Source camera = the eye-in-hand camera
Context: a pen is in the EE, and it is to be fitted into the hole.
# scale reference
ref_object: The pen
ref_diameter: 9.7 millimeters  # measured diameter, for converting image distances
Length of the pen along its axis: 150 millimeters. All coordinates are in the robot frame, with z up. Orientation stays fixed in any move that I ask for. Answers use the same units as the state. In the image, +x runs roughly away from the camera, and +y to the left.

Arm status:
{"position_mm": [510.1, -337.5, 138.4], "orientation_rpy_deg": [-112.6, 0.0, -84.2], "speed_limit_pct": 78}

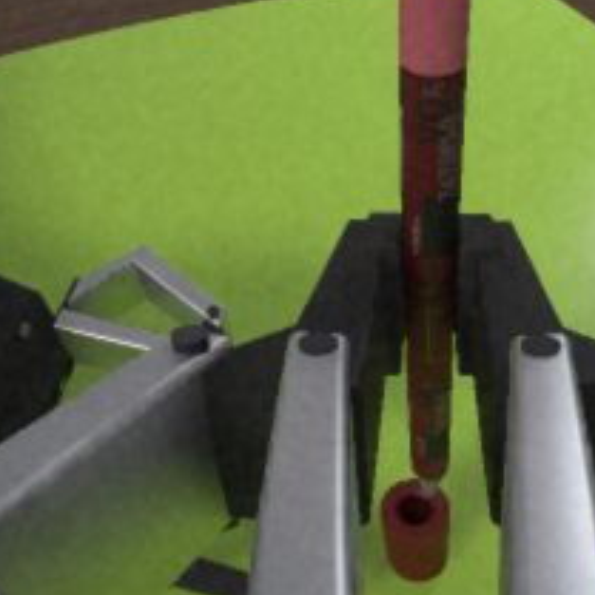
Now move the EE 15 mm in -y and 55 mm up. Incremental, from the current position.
[0.0, -15.0, 55.0]

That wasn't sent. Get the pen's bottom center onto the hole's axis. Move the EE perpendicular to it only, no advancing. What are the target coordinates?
[511.3, -332.8, 138.4]
